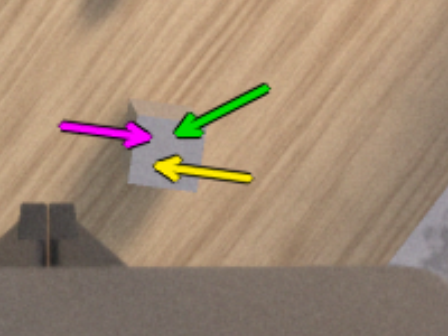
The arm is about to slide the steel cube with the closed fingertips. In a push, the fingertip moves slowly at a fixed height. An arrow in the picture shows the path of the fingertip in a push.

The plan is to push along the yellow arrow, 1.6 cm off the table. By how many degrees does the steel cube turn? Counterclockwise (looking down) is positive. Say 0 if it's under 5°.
-47
